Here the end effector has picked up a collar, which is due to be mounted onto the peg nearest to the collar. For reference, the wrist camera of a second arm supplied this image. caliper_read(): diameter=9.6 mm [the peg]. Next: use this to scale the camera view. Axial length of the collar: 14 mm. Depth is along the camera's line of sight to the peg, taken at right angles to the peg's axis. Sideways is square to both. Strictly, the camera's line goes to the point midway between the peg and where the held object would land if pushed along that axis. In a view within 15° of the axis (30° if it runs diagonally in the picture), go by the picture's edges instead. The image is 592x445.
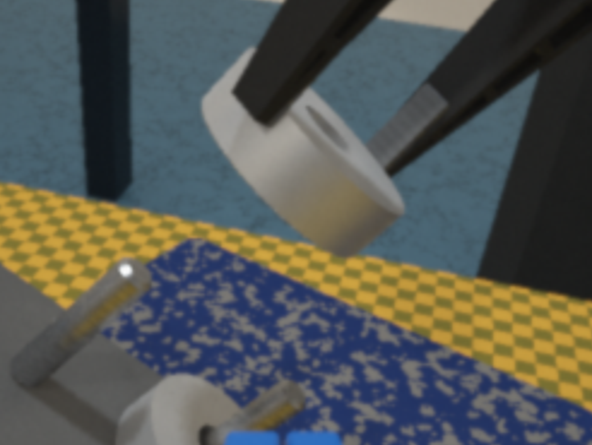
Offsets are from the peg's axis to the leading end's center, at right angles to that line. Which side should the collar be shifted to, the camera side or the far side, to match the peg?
The camera side, 9.5 mm.
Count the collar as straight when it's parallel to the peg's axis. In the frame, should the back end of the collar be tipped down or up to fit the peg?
down
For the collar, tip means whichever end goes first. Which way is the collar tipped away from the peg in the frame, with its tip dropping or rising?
dropping
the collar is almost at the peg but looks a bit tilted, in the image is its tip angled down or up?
its tip is angled down.
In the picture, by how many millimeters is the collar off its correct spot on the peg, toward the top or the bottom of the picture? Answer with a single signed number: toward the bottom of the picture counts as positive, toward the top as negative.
+5.1 mm
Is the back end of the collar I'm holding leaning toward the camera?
No.
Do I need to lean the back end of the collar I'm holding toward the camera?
Yes.
